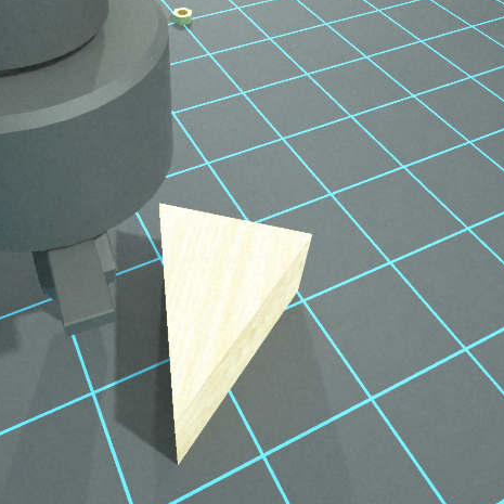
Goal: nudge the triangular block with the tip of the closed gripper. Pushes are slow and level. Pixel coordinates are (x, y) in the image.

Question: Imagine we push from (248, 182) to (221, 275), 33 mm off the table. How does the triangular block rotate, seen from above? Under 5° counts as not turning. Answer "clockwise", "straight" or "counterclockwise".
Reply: straight

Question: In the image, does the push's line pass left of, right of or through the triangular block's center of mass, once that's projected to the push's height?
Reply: Through it
